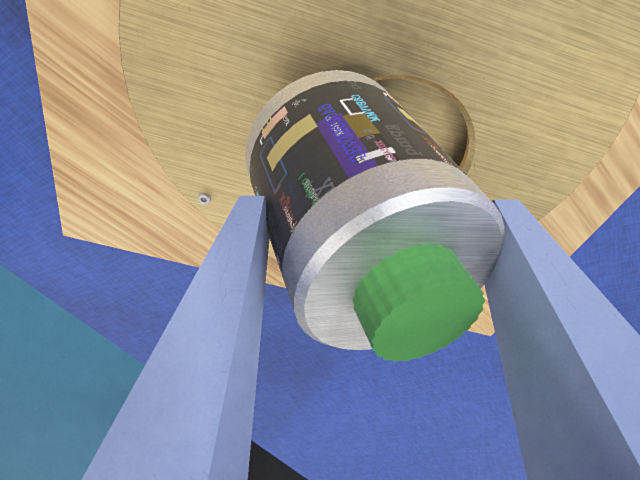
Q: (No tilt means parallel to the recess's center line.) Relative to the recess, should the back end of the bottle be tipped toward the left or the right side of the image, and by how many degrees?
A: Toward the left side, 21 degrees
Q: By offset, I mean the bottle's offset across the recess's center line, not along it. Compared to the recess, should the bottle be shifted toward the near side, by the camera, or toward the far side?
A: Toward the far side, 12 mm.
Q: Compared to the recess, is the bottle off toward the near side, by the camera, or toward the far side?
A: Toward the near side, 12 mm.
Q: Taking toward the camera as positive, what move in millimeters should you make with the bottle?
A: -12 mm
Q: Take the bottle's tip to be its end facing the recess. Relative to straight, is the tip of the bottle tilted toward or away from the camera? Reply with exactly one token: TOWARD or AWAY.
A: TOWARD
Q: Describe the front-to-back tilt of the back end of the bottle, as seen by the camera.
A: Leaning away from the camera
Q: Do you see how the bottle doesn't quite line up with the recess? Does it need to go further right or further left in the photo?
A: It needs to go further right.
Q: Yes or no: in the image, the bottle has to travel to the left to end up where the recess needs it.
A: No
